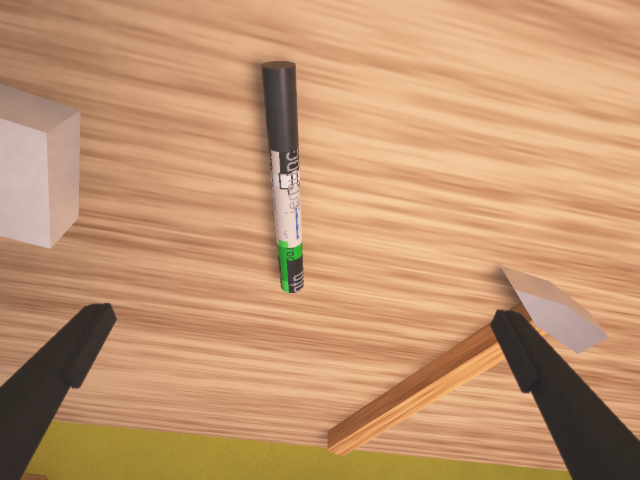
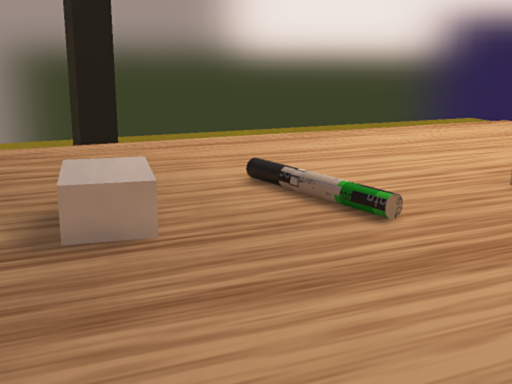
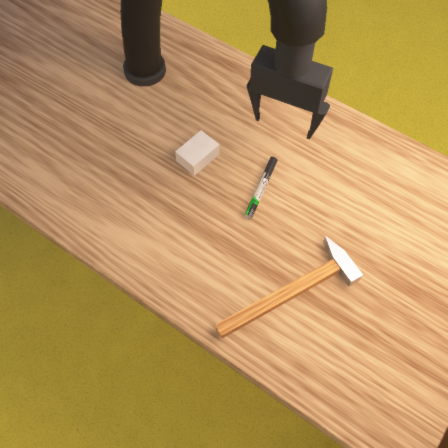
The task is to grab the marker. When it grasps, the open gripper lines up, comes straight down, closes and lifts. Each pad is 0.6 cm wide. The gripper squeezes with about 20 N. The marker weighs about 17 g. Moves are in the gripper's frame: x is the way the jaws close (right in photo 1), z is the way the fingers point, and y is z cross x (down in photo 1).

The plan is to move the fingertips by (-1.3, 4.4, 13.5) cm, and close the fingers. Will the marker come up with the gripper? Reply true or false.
true

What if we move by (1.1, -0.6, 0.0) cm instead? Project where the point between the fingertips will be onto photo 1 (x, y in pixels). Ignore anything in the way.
(357, 294)
